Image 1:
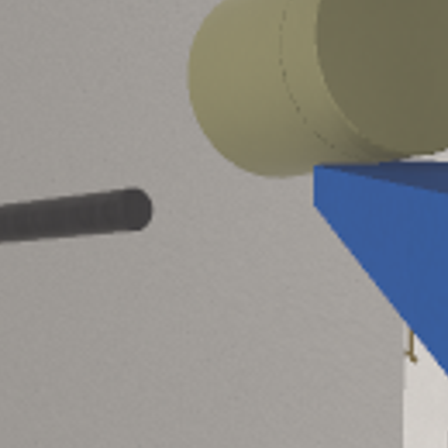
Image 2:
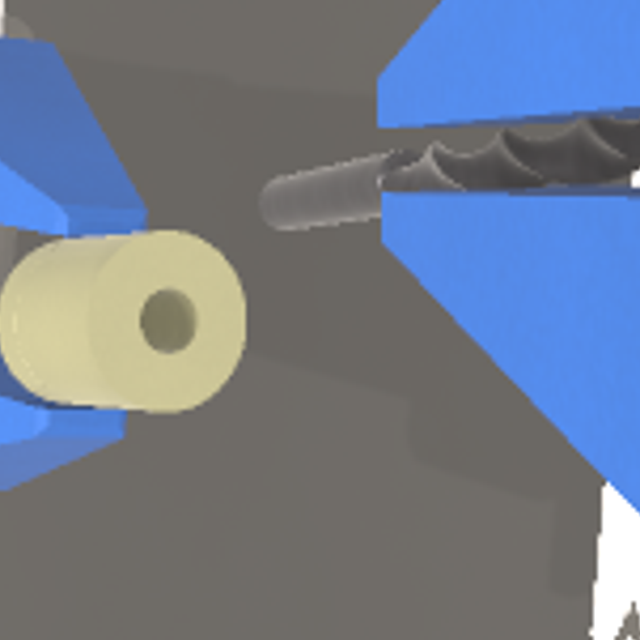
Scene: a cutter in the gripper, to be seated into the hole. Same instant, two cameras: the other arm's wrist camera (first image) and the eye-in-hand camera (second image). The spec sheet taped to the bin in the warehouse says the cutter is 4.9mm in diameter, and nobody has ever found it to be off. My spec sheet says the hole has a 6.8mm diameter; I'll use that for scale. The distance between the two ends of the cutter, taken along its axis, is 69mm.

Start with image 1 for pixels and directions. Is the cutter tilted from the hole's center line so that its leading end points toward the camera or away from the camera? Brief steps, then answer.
Leading end at (137, 209)
20 mm back along its center line: (40, 219)
If it were straight, that would be at (72, 219)
The difference has a component of 33.7 px toward the camera
At about 7.79 px/mm, that's 33.7 / 7.79 = 4.3 mm
Its tail end leans asin(4.3 / 20) = 12° that way, so its leading end points away from the camera
Answer: Away

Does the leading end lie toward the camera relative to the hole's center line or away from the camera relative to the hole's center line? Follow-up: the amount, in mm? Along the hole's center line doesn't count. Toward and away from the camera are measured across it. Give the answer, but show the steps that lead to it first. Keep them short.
Image 1: leading end at (137, 209), hole at (275, 81)
Image 2: leading end at (282, 204), hole at (169, 320)
Let g be the gap along the axis, d the offset away from image 1's camera, and s the offset downward in image 1
s ≈ 9.9 mm
In image 1 it looks 18.5 mm out along the axis: 0.49 g - 0.87 d + 0.06 s = 18.5
In image 2 it looks 10.4 mm out along the axis: 0.47 g + 0.87 d + 0.16 s = 10.4
Solving: g = 27.8 mm, d = -4.9 mm
Answer: Toward, 4.9 mm

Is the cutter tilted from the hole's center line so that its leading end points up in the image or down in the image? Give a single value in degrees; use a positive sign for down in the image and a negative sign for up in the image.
2
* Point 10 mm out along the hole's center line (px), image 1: (229, 94)
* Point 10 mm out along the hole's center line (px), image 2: (215, 320)
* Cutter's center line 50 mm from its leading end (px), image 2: (514, 160)
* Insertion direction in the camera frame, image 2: [-0.55, 0.08, 0.83]
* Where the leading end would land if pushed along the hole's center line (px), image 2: (145, 218)
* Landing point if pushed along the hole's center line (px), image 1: (254, 191)

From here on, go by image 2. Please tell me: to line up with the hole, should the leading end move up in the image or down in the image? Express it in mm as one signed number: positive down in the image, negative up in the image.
10.8

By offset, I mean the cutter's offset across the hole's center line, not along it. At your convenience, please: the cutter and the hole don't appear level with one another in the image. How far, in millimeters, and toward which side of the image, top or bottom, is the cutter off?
Toward the top, 10.8 mm
